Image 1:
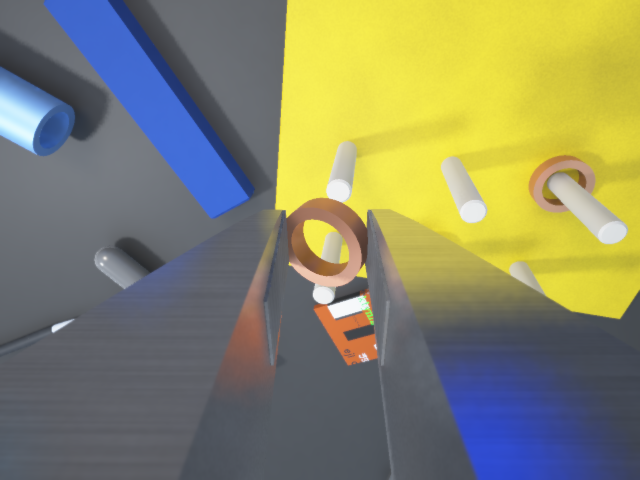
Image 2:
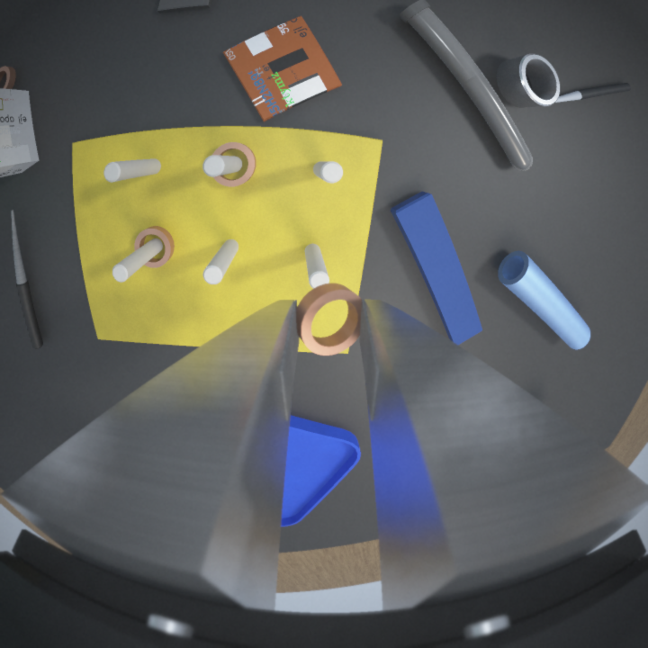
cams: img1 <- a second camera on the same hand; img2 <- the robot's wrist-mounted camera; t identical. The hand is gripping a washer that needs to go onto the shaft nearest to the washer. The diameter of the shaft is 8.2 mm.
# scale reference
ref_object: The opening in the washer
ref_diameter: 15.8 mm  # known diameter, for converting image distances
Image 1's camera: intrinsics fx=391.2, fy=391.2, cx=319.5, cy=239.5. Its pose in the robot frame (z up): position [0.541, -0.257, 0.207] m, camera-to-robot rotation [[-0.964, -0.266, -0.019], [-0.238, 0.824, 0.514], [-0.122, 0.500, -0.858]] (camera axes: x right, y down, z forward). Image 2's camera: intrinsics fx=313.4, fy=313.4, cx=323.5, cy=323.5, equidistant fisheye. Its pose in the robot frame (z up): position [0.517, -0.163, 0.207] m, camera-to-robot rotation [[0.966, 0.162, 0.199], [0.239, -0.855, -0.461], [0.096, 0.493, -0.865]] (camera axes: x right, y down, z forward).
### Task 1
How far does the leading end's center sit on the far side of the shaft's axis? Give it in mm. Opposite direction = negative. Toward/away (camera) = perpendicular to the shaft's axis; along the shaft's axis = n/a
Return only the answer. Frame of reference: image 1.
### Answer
0.0
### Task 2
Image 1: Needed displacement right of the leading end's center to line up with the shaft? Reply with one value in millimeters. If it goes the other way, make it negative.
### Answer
-0.2
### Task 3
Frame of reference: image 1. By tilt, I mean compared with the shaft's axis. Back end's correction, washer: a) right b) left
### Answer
a
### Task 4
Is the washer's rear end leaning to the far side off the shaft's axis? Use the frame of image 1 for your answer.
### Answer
Yes
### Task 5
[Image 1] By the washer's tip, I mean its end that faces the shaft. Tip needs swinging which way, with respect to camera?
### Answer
Away from the camera.
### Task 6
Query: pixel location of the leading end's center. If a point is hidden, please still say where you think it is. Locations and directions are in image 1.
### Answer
(330, 237)
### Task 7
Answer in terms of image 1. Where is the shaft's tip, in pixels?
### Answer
(338, 191)
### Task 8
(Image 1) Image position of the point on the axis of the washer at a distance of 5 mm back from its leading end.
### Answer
(321, 246)
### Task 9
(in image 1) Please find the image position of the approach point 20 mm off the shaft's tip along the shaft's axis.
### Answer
(333, 220)
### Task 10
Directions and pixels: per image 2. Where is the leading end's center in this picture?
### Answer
(326, 315)
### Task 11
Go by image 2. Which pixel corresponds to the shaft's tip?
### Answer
(319, 281)
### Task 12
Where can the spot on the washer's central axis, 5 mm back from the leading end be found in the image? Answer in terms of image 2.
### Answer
(333, 322)
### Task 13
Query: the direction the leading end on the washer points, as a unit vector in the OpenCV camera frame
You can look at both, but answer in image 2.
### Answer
[-0.42, -0.44, 0.79]
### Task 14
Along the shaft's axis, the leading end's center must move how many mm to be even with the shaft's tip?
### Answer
29.2 mm
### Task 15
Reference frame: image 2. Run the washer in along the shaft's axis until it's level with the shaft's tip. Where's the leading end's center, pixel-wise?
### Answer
(318, 281)
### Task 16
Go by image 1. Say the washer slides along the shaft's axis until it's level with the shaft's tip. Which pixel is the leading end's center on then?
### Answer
(339, 192)
